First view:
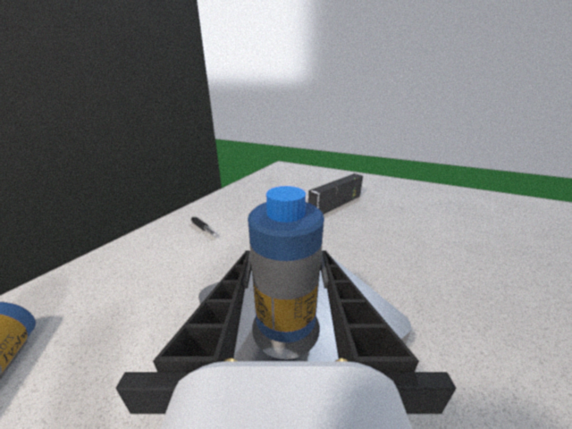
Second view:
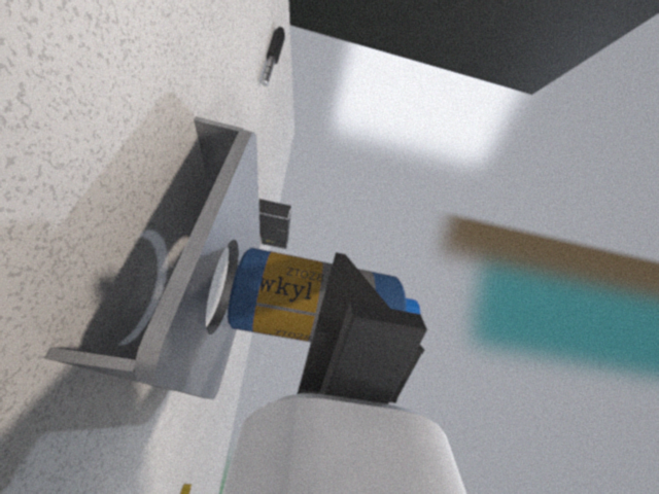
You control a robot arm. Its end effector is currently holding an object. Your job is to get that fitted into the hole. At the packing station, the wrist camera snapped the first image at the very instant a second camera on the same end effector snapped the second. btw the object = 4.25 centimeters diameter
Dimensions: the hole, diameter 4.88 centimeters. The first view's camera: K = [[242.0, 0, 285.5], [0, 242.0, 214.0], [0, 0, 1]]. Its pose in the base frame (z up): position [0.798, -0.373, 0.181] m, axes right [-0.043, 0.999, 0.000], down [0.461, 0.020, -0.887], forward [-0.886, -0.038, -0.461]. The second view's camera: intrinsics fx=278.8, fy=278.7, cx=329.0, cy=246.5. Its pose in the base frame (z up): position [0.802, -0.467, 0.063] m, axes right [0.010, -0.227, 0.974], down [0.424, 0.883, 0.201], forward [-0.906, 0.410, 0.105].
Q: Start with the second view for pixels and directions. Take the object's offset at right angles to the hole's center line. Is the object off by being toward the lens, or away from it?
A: Away from the lens, 1.2 mm.
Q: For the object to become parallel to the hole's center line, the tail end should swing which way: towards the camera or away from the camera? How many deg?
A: 0°
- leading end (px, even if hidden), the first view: (285,316)
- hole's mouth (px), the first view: (286,325)
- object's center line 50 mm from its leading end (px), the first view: (285,260)
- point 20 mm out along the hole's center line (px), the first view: (286,305)
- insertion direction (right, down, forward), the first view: [0.00, 0.89, 0.46]
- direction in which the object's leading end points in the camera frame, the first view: [0.00, 0.89, 0.46]
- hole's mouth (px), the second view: (224,285)
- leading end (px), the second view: (239,286)
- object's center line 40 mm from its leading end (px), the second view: (314,300)
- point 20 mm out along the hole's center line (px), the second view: (263,292)
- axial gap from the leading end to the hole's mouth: 7.2 mm
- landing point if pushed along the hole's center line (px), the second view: (225,283)
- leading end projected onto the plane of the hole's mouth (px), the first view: (285,323)
